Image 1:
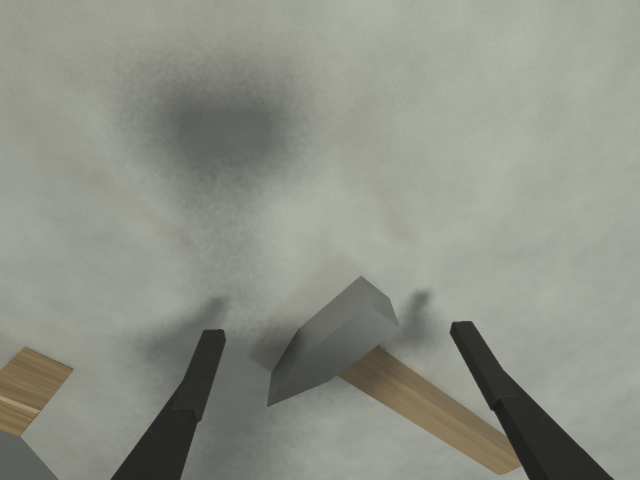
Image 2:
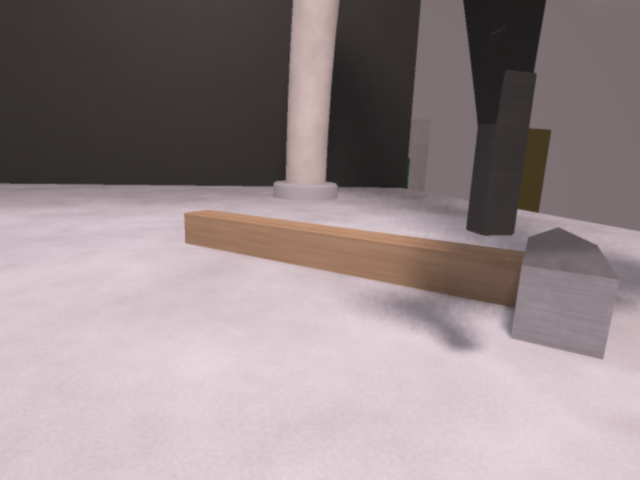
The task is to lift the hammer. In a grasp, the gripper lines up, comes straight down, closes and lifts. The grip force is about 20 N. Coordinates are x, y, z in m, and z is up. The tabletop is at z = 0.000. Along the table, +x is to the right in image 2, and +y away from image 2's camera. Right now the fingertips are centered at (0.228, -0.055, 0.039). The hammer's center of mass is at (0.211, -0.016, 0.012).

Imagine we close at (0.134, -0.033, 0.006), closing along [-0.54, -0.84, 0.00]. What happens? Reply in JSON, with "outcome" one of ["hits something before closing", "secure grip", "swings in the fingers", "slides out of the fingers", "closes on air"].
{"outcome": "hits something before closing"}
